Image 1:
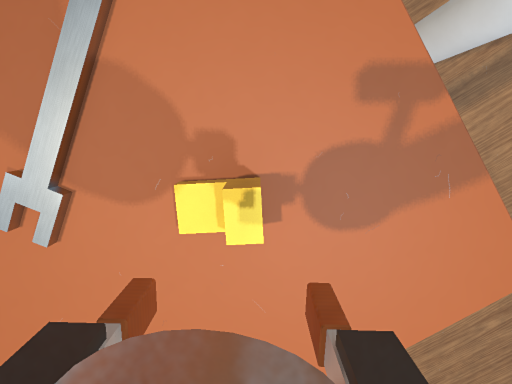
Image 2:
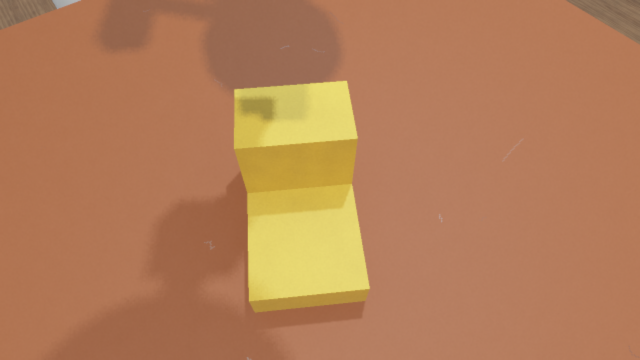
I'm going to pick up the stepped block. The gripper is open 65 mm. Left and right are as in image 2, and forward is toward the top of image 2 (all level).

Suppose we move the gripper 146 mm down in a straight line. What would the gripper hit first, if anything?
The stepped block
